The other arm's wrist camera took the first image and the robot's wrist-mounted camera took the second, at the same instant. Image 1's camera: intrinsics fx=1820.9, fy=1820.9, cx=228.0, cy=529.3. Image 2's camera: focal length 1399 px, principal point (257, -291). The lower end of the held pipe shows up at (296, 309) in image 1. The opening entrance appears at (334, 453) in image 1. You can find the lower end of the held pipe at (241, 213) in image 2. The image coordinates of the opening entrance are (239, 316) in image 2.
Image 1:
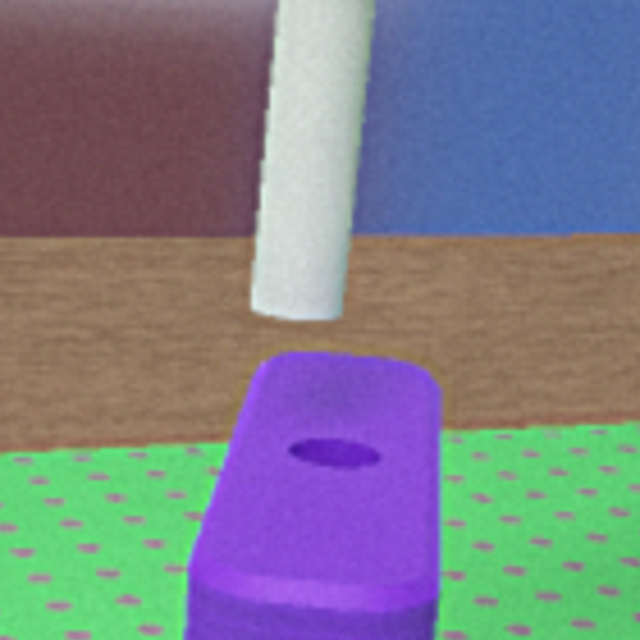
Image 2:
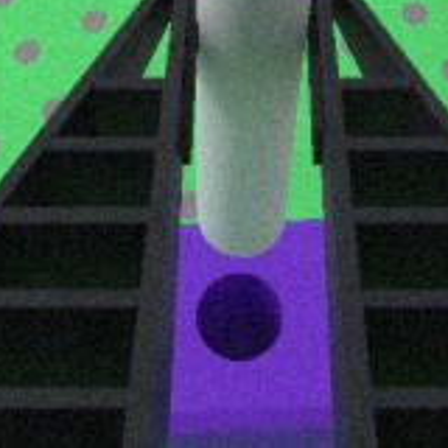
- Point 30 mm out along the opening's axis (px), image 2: (237, 215)
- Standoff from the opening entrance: 16.8 mm
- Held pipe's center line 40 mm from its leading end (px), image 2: (251, 49)
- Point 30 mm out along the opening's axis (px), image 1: (358, 202)

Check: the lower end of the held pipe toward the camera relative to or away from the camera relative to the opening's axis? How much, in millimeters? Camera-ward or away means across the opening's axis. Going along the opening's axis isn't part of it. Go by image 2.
Away, 6.1 mm
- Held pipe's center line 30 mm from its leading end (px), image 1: (322, 44)

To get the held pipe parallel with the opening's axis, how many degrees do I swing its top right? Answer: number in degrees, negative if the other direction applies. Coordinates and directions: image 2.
-1.8
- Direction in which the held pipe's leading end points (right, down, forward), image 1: [-0.09, 0.94, 0.33]
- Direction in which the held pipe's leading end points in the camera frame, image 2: [-0.03, 0.68, 0.74]
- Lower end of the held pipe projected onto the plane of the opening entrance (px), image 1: (284, 446)
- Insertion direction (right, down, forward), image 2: [0.00, 0.69, 0.73]
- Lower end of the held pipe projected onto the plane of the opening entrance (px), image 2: (242, 268)

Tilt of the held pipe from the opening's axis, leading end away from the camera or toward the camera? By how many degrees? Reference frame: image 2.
Away, 0.9°

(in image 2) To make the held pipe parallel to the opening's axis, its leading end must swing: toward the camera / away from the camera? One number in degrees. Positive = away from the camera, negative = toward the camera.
-0.9

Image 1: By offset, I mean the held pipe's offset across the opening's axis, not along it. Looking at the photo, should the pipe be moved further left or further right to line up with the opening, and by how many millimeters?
Further right, 6.0 mm

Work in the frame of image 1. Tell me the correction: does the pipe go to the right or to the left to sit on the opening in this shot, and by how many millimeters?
To the right, 6.0 millimeters
